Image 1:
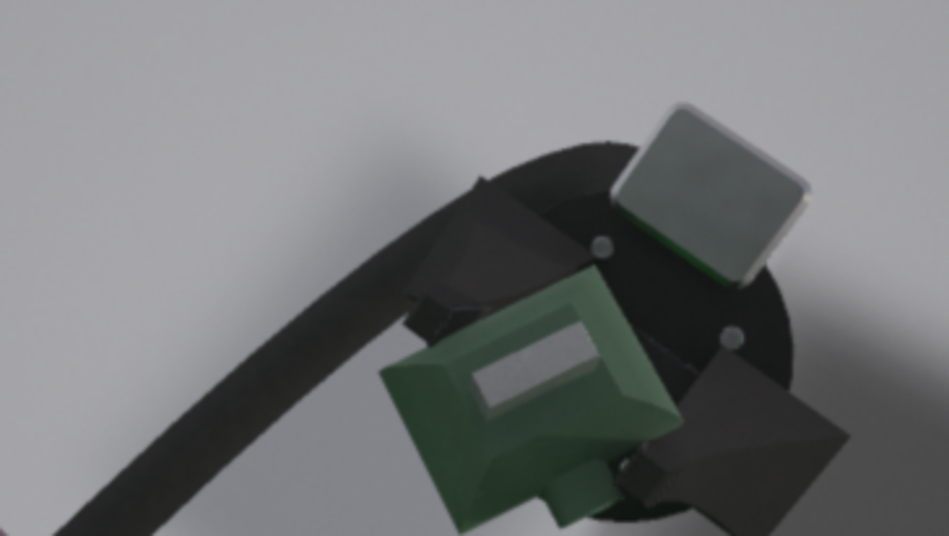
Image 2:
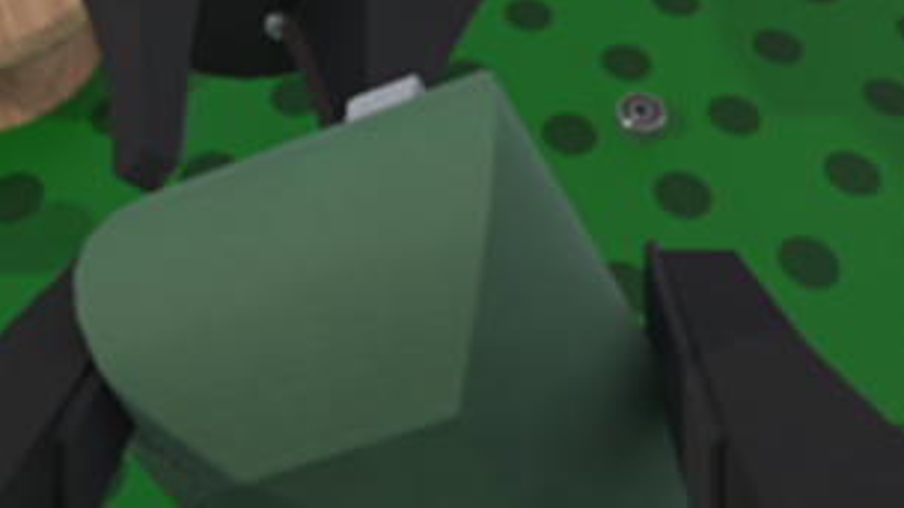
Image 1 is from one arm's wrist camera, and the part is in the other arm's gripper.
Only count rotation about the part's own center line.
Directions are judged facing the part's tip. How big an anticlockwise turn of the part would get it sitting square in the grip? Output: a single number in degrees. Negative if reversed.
+25

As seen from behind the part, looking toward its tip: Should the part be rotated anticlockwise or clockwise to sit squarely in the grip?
Clockwise

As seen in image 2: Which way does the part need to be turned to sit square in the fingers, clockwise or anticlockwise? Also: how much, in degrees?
Clockwise, 25°

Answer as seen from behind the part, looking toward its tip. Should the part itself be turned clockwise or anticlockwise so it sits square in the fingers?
Clockwise
